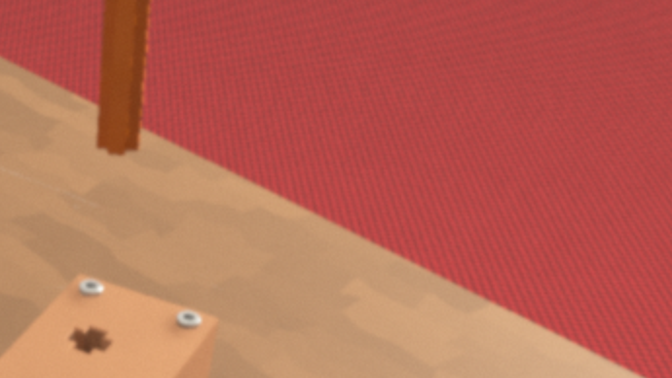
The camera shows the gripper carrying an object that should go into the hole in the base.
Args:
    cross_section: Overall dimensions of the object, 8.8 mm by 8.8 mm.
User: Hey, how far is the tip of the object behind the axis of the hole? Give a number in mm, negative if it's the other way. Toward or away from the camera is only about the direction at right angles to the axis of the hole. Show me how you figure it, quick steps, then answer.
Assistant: Lower end at (117, 147), hole at (89, 339)
Gap along the axis ≈ 47.3 mm
Pushed straight in, it lands at (97, 331)
Its miss has a component of 8.5 px away from the viewer
Scale that way ≈ 2.51 px/mm
Offset = 8.5 / 2.51 = 3.4 mm
So: 3.4
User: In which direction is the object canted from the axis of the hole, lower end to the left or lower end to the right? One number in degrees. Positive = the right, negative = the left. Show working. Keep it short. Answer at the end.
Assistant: Lower end at (117, 147)
20 mm back along its center line: (123, 55)
If it were straight, that would be at (127, 57)
The difference has a component of 4.1 px to the left
At about 5.04 px/mm, that's 4.1 / 5.04 = 0.8 mm
Its upper end leans asin(0.8 / 20) = 2° that way, so its lower end points to the right
So: 2
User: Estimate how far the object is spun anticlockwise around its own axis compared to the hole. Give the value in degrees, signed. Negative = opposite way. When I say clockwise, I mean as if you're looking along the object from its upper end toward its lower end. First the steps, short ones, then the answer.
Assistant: Across its lower end, its midline runs from (99, 146) to (136, 148)
Matched to the hole, that would run from (101, 144) to (134, 151)
So it's rolled about 20° anticlockwise
So: 20
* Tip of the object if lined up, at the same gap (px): (109, 154)
